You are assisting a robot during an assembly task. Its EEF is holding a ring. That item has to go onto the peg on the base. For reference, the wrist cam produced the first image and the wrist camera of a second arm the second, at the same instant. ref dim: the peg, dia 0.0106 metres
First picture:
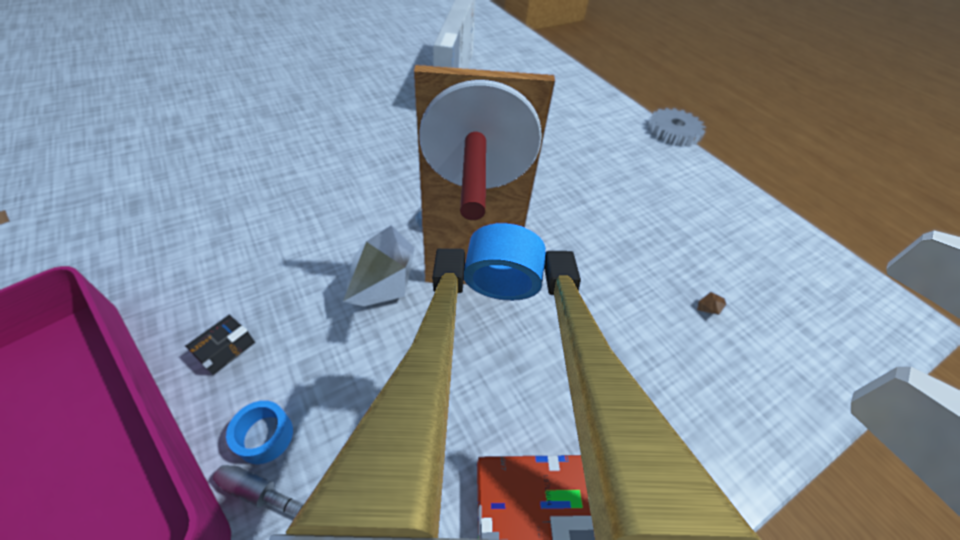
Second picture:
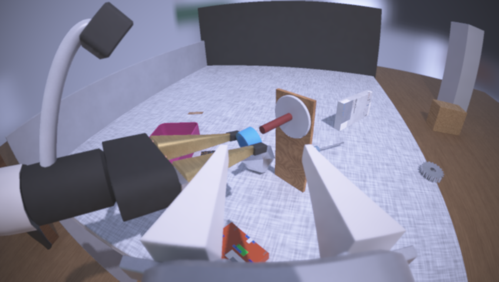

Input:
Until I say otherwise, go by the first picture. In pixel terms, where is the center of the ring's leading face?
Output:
(507, 246)
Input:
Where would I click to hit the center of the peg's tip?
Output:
(472, 211)
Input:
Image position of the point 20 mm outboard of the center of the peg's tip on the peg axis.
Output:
(471, 247)
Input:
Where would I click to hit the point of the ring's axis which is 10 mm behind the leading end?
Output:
(504, 269)
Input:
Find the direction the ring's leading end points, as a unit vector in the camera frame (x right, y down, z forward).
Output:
[0.16, -0.84, 0.52]
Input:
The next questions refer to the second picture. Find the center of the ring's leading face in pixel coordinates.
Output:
(255, 138)
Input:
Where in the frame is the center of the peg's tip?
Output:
(262, 130)
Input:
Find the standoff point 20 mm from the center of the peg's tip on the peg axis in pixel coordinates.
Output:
(249, 136)
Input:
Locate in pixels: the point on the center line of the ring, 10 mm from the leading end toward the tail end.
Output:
(247, 142)
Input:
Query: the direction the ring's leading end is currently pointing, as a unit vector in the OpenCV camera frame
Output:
[0.82, -0.45, 0.35]
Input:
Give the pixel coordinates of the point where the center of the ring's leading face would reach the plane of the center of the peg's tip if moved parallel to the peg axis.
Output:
(270, 130)
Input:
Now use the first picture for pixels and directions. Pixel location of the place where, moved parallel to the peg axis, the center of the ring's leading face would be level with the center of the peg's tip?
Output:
(506, 205)
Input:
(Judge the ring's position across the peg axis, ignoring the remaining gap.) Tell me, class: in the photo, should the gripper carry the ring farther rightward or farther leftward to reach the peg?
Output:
It should carry it farther leftward.
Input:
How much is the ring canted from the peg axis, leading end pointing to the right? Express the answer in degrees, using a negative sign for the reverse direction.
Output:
+8
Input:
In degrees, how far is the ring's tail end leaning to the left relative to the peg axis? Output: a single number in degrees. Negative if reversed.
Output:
+8
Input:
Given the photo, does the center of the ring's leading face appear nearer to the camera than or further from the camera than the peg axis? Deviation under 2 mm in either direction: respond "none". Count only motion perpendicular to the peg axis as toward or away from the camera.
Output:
nearer
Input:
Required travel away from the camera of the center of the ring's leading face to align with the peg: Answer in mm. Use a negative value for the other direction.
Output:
+3.3
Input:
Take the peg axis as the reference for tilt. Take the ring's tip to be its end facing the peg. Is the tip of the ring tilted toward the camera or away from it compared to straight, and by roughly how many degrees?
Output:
Toward the camera, 8°
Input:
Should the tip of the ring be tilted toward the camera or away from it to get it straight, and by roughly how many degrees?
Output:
Away from the camera, 8°
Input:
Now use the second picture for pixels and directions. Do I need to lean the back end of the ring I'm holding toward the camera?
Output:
Yes.
